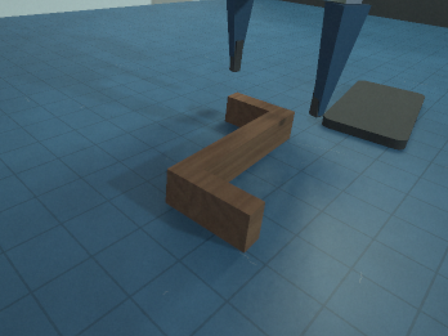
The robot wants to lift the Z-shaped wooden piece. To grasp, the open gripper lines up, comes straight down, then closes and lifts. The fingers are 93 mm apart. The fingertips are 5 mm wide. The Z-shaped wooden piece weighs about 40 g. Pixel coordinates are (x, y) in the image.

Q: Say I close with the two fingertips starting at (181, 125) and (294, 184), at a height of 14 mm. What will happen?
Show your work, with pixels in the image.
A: Way in: clear.
The fingers overlap it by 9 mm from their tips.
Width at the pads: 13 mm
Once gripped, the pads press on it head-on.
Weight: about 40 g
Center of mass: (239, 150), 9 mm horizontally from the middle of where it's gripped
The pads can hold that.
Answer: It's held firmly, and lifts cleanly.
